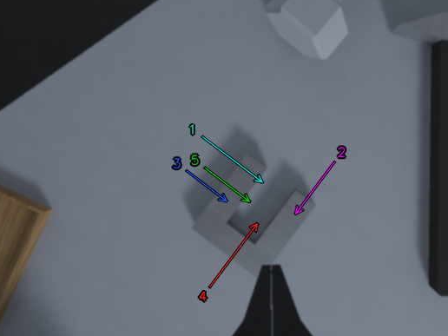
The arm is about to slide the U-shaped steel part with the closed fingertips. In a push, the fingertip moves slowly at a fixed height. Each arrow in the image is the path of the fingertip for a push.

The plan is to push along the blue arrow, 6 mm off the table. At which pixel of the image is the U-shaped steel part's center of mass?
[250, 219]

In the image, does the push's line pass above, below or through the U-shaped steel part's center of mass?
Through it

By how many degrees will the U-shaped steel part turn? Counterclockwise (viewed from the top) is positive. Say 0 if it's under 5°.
0
